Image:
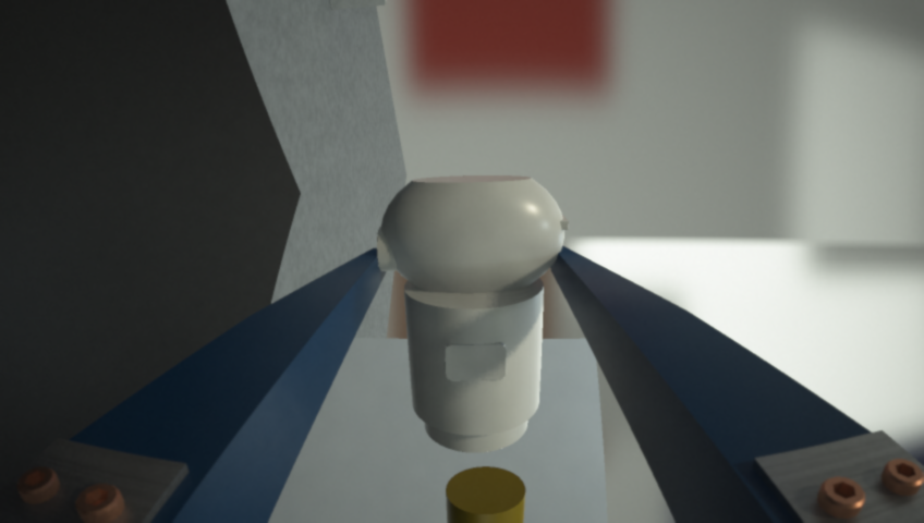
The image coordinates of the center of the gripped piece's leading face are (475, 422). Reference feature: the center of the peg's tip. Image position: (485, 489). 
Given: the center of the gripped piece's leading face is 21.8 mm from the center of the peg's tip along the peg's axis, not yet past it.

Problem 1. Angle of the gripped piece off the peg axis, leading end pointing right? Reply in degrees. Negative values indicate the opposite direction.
0

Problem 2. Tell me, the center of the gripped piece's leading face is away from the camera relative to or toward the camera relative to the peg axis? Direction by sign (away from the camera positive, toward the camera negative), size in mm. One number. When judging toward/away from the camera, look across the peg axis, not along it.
+5.5

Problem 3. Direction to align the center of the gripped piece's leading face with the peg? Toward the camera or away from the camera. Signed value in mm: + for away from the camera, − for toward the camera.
-5.5

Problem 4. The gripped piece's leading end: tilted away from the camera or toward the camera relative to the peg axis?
away

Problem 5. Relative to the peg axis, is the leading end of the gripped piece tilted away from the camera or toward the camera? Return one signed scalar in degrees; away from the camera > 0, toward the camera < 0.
+4
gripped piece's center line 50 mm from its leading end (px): (473, 265)
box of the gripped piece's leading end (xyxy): [424, 396, 527, 453]
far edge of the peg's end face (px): (485, 466)
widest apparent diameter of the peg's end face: 80 px
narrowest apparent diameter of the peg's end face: 48 px
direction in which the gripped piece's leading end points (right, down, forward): [0.02, 0.96, 0.27]
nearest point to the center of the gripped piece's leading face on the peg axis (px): (486, 431)
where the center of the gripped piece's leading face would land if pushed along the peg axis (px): (476, 478)
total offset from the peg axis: 6.3 mm
